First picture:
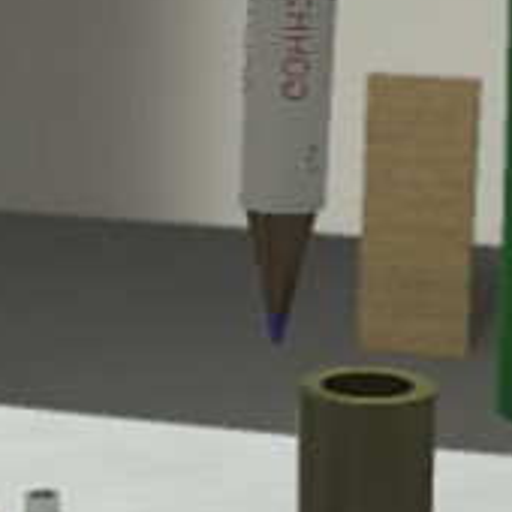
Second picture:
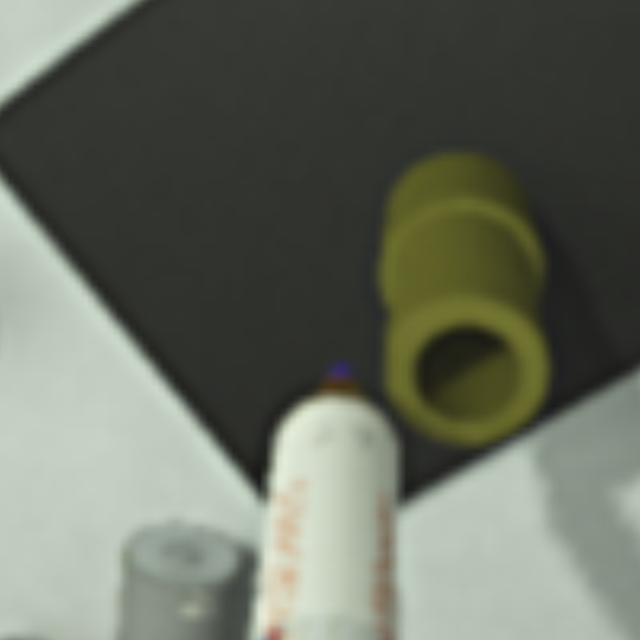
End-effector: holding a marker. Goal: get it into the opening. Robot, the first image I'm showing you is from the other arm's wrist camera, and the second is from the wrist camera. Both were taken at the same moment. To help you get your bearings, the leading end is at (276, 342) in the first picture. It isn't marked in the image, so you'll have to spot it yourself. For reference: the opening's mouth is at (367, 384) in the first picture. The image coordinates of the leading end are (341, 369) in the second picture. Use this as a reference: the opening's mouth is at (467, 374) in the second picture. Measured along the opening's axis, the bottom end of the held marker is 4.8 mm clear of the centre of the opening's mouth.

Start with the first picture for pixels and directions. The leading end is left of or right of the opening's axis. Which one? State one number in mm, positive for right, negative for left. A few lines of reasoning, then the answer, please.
Leading end at (276, 342), opening at (367, 384)
Gap along the axis ≈ 4.8 mm
Pushed straight in, it lands at (275, 369)
Its miss has a component of 92.3 px left
Scale that way ≈ 5.71 px/mm
Offset = 92.3 / 5.71 = 16.2 mm
Answer: -16.2
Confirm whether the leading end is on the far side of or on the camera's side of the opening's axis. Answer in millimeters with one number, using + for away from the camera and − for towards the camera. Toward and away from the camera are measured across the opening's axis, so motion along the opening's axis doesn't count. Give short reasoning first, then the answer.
The first picture: leading end at (276, 342), opening at (367, 384)
The second picture: leading end at (341, 369), opening at (467, 374)
Let g be the gap along the axis, d the offset away from the first picture's camera, and s the offset to the right in the first picture
s ≈ -16.2 mm
In the first picture it looks 6.9 mm out along the axis: 0.96 g + 0.27 d + 0.01 s = 6.9
In the second picture it looks -1.6 mm out along the axis: 0.41 g - 0.87 d - 0.25 s = -1.6
Solving: g = 4.9 mm, d = 8.8 mm
Answer: 8.8
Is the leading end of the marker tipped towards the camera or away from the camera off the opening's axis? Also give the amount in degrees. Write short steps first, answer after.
If it were straight, the marker would be seen about 75° from end-on
It's seen about 74° from end-on
Its rear end leans 75 - 74 = 1° towards the camera, so its leading end points away from the camera
Answer: 1° away
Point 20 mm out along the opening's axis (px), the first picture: (371, 271)
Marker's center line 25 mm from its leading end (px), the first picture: (281, 203)
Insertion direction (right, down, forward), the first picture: [-0.05, 0.97, 0.22]
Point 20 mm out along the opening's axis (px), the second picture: (470, 435)
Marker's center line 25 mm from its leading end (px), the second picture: (336, 452)
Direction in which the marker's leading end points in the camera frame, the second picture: [-0.05, -0.59, 0.81]
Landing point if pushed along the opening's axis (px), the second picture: (343, 356)
